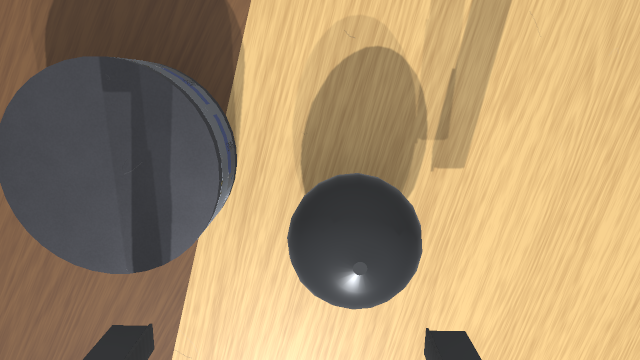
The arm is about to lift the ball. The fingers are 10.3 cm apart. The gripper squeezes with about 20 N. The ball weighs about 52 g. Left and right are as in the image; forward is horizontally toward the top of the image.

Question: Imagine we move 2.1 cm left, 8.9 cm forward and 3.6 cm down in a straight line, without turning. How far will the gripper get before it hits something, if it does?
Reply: About 2.1 cm
